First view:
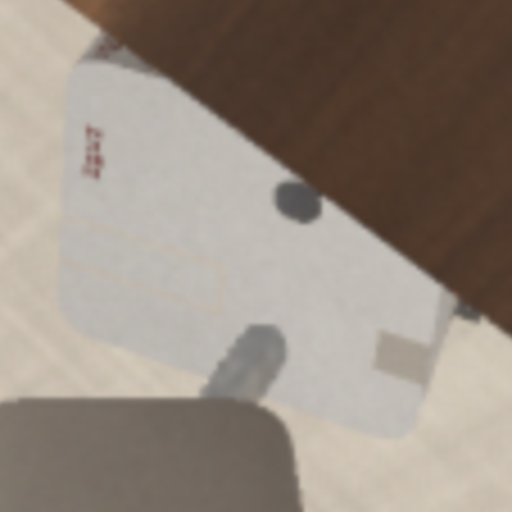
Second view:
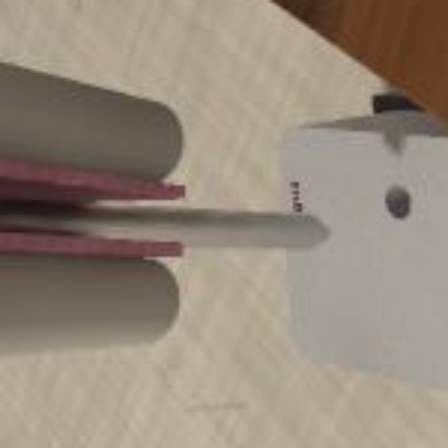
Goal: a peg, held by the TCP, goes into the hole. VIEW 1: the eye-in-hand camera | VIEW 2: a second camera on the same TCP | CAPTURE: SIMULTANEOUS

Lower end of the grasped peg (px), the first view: (273, 332)
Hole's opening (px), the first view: (297, 202)
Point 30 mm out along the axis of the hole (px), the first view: (170, 466)
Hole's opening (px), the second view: (398, 202)
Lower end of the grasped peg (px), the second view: (326, 233)
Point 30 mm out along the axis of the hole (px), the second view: (191, 253)
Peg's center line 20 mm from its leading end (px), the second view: (167, 227)
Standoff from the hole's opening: 14.1 mm
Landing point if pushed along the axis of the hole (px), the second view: (413, 210)
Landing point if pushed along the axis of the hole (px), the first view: (325, 218)

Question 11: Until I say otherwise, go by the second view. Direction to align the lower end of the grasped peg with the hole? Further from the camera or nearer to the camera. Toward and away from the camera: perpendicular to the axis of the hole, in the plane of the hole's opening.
Further

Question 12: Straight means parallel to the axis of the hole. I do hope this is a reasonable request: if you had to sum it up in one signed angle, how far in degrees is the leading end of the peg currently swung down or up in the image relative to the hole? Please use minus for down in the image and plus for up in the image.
-13°

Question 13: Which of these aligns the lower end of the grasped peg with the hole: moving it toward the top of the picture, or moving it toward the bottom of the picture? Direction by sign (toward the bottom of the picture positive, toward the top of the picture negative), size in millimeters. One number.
-1.4

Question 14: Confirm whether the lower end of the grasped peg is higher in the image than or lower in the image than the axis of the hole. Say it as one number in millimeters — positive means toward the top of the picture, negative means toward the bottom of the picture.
-1.4

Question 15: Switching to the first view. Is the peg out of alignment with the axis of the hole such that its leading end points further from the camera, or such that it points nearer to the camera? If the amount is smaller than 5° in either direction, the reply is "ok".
Further

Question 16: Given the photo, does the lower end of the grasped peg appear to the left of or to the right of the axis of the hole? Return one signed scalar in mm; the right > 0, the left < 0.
2.6

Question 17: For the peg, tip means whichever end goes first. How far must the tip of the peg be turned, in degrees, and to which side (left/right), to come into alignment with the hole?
6 degrees, left
